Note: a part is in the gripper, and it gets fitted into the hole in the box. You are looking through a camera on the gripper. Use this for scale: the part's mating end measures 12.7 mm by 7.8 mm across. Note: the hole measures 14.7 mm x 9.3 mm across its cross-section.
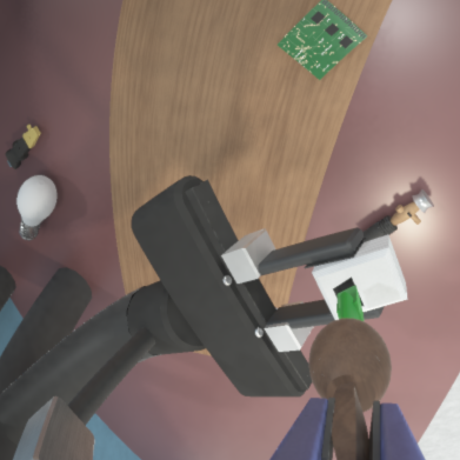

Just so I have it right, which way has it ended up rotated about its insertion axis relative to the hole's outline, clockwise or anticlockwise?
Clockwise
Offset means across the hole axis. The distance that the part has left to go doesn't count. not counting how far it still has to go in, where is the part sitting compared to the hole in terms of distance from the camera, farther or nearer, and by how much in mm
nearer, 4.4 mm
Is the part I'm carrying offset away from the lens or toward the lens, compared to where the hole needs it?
It's offset toward the lens.
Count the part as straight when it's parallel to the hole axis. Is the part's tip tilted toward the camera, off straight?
No.
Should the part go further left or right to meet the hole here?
left
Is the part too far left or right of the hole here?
right
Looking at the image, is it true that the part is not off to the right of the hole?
No
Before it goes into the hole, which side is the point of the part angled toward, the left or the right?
It's angled toward the left.
